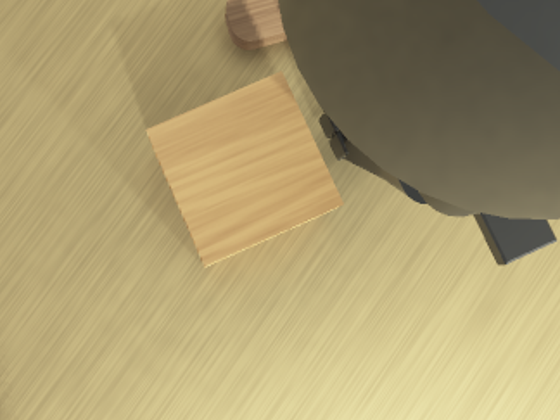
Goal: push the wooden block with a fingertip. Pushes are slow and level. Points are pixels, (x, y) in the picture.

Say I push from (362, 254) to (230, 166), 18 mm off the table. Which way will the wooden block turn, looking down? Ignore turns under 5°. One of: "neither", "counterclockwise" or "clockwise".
counterclockwise
